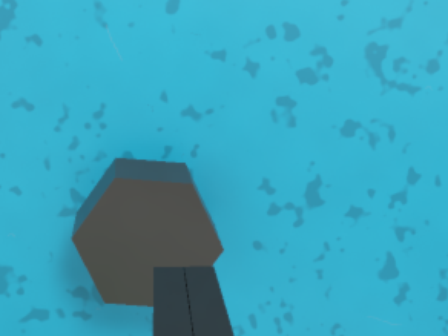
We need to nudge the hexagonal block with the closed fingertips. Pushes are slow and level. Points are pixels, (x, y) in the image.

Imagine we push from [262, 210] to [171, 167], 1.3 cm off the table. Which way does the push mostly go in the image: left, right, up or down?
left

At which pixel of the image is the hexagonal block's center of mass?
[146, 230]

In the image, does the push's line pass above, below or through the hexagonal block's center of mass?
Above it

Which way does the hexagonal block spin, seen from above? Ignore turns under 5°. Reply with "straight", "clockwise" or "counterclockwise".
counterclockwise
